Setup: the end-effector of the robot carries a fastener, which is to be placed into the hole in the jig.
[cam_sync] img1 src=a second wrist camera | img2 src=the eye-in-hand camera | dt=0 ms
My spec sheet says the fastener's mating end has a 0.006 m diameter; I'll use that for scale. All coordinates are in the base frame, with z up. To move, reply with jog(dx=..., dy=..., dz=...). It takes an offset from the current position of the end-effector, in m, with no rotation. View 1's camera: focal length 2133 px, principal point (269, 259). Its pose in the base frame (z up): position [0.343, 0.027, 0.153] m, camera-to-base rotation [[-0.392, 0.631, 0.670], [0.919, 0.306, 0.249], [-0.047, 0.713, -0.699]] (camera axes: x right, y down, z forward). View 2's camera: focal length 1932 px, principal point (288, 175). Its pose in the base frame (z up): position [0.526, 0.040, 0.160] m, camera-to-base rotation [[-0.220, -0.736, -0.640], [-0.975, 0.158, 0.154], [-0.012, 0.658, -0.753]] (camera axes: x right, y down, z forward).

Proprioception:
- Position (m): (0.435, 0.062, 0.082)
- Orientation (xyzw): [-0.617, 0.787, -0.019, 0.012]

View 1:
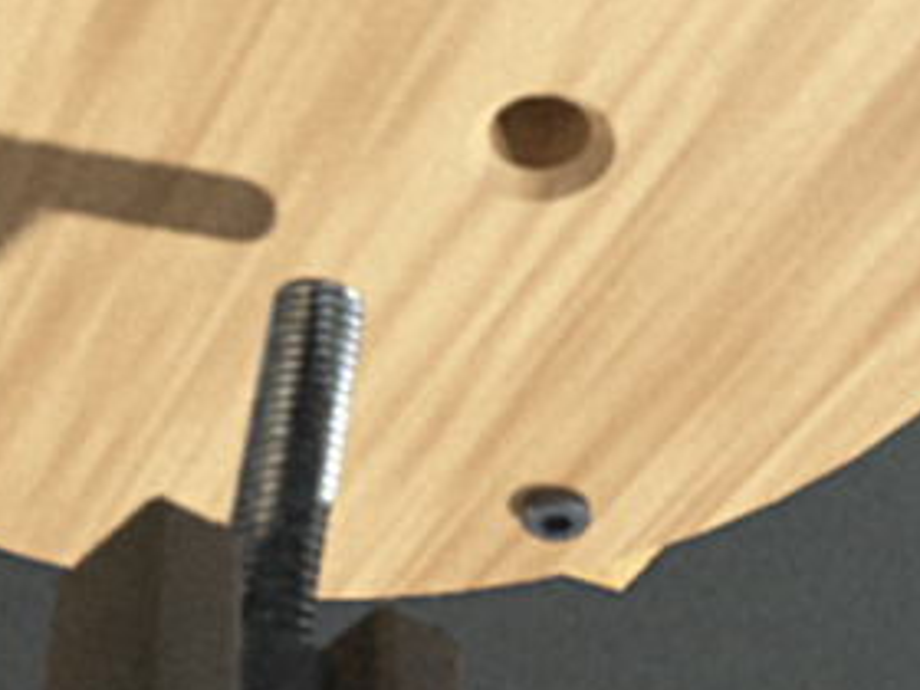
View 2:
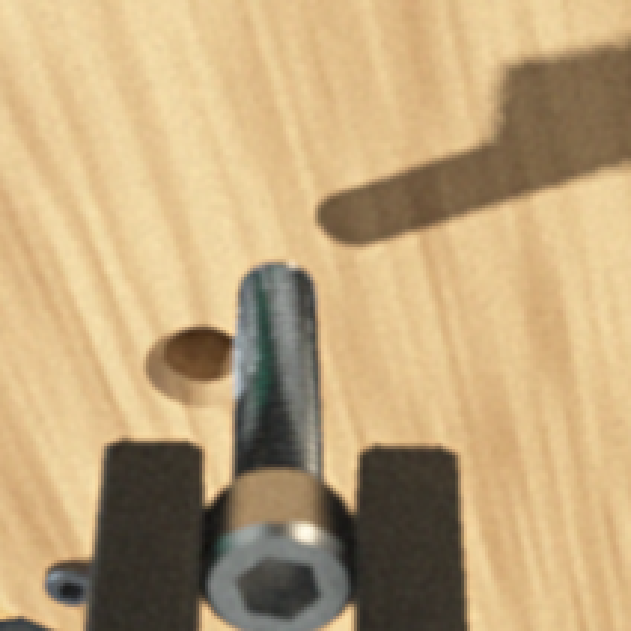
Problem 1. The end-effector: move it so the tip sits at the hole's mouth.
jog(dx=-0.013, dy=0.009, dz=-0.006)
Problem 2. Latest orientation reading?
[-0.617, 0.787, -0.019, 0.012]
